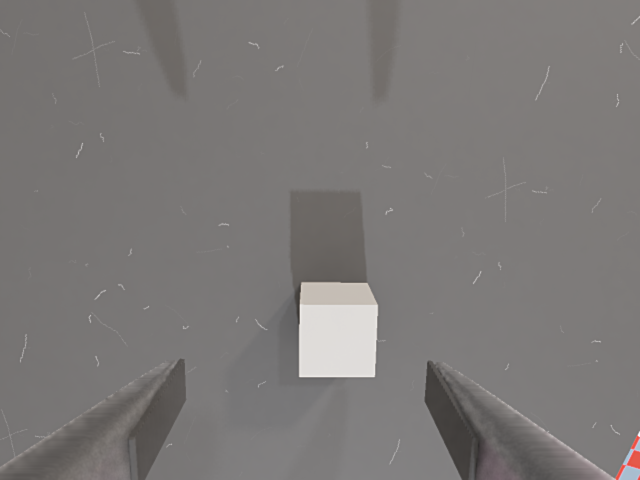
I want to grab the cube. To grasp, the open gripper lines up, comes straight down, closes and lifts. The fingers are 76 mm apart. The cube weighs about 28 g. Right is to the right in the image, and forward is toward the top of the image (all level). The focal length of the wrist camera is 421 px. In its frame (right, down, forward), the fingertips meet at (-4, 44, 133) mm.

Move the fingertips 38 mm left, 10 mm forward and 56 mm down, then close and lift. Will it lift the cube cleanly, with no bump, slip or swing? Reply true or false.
false
